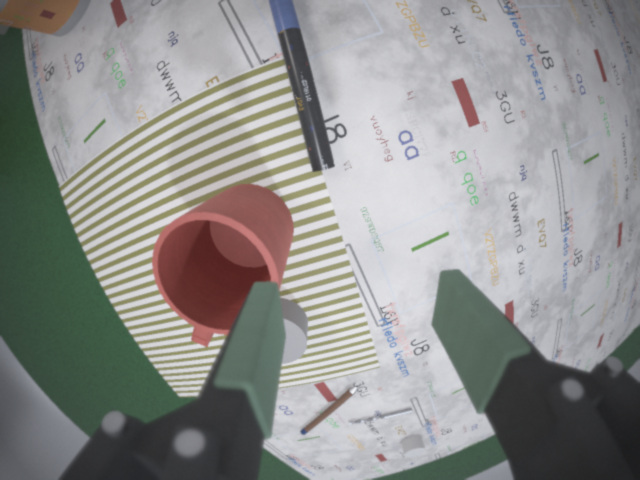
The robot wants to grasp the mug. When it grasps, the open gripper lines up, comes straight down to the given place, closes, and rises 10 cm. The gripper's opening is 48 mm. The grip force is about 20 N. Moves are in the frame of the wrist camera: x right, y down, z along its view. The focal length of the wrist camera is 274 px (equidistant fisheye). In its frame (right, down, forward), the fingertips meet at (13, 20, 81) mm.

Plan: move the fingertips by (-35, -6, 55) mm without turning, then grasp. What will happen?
It's held firmly, and lifts cleanly.

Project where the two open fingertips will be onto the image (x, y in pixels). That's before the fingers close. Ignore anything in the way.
(229, 270) and (322, 266)

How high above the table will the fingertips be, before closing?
71 mm

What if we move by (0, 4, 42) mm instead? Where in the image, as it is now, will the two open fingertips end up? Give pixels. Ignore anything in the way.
(295, 295) and (398, 288)

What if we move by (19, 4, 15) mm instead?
(339, 311) and (461, 298)

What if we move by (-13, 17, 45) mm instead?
(269, 320) and (370, 316)

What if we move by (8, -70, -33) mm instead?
(304, 25) and (492, 42)
